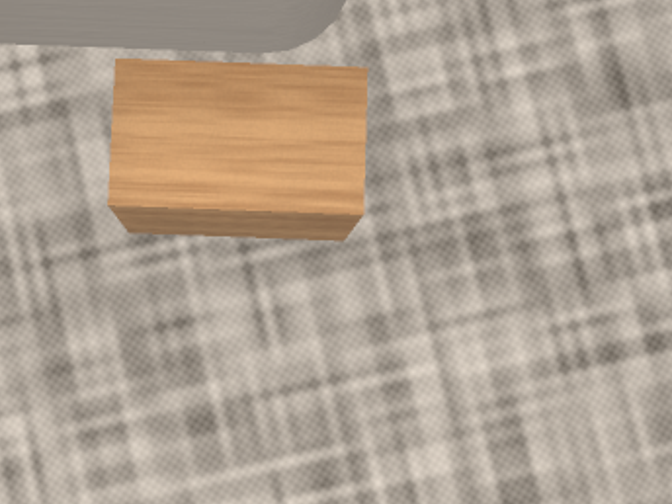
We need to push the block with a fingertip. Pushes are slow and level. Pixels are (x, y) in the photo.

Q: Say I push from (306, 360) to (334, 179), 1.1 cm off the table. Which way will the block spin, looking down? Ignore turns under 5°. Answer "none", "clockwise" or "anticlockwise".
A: anticlockwise
